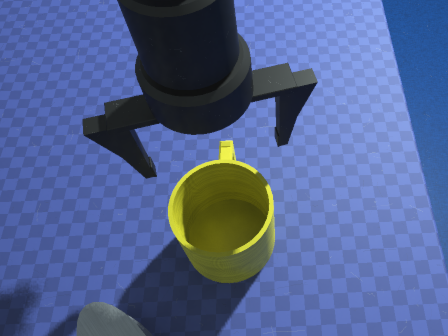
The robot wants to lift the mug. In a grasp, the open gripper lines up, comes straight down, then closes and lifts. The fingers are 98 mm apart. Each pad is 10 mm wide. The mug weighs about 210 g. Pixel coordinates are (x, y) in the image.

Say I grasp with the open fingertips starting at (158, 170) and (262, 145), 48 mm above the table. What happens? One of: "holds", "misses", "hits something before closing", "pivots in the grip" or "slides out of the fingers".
holds
